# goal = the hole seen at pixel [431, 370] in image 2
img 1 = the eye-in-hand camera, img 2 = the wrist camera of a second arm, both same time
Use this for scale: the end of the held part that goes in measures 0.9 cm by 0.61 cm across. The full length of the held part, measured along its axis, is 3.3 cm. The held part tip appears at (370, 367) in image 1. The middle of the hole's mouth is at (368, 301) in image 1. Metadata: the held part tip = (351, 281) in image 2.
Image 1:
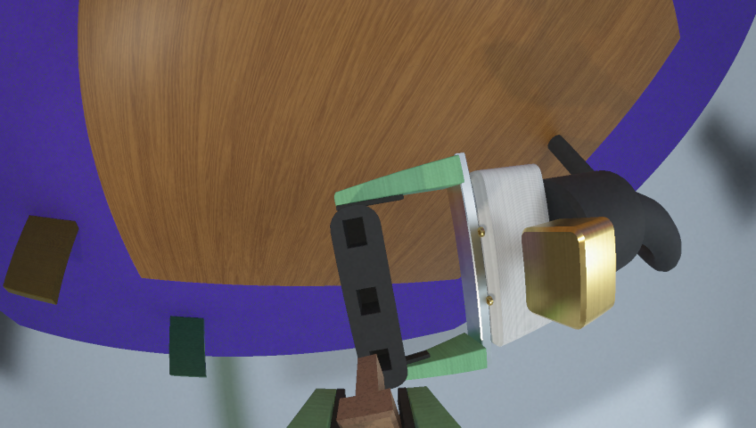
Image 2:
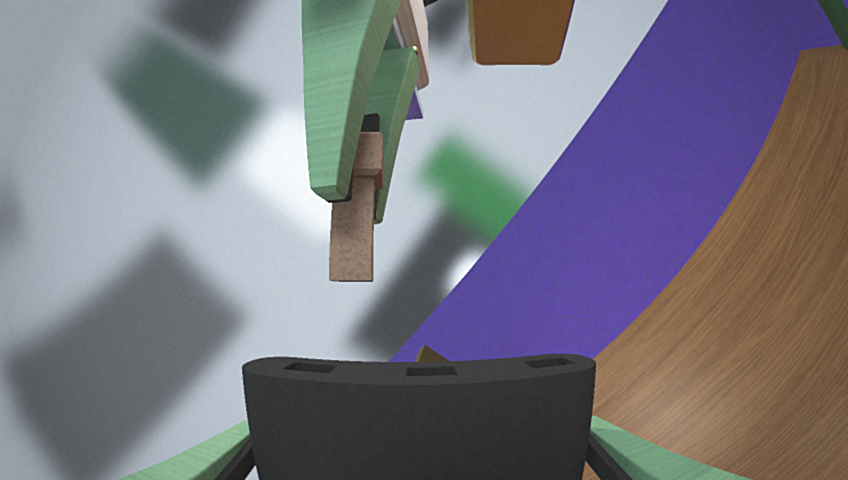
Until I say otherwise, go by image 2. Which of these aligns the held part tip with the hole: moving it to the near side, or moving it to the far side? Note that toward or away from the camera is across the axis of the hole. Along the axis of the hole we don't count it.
Near side

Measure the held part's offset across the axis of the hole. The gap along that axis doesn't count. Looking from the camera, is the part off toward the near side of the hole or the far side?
Far side

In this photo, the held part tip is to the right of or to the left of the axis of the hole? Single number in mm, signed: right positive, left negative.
-17

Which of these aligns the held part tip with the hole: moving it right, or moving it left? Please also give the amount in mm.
Right, 17 mm

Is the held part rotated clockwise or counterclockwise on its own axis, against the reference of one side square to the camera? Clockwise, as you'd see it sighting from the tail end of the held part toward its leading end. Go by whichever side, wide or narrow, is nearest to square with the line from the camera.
Clockwise

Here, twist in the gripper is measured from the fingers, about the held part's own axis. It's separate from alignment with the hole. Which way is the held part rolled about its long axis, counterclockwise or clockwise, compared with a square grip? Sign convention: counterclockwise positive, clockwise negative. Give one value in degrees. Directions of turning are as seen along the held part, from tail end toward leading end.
+15

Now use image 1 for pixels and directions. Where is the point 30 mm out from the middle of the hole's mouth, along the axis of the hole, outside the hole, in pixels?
(368, 334)

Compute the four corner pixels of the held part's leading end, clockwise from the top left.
(357, 357), (376, 353), (383, 375), (365, 379)

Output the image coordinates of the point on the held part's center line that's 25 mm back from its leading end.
(371, 416)

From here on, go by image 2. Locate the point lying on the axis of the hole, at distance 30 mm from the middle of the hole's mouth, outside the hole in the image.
(430, 227)

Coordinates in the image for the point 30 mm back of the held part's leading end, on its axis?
(356, 152)

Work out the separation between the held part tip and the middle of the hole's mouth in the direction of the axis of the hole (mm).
19 mm

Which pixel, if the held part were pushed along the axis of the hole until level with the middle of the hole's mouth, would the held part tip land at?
(353, 367)

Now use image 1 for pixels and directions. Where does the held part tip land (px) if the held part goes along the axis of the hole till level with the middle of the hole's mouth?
(370, 342)

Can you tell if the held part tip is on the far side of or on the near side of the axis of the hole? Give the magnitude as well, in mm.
Far side, 17 mm
